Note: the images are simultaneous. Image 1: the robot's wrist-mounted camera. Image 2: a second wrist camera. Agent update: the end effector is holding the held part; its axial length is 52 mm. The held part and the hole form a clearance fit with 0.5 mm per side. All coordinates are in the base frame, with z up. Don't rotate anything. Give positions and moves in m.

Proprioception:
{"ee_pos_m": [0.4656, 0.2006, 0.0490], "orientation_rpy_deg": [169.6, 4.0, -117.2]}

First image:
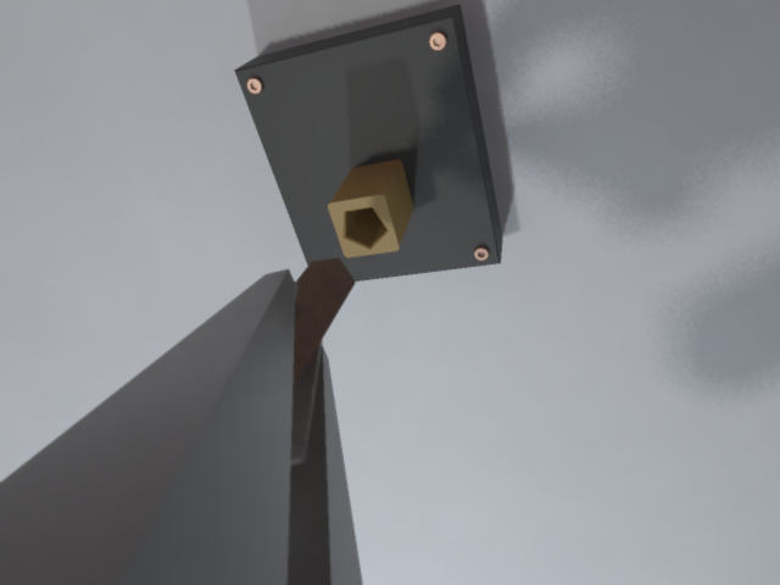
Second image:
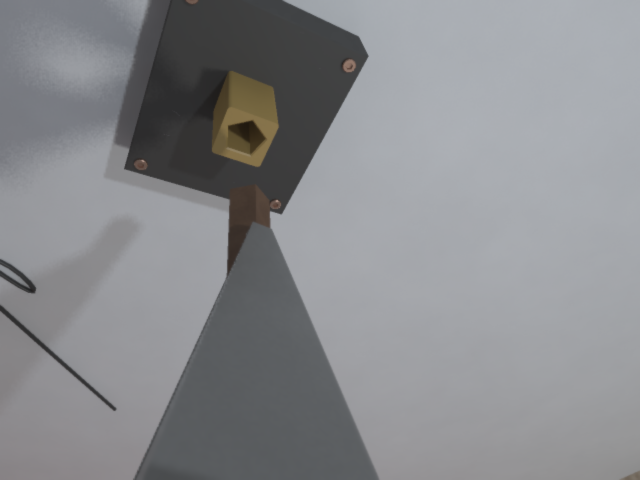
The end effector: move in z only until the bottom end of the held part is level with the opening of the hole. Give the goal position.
[0.4656, 0.2006, 0.0187]
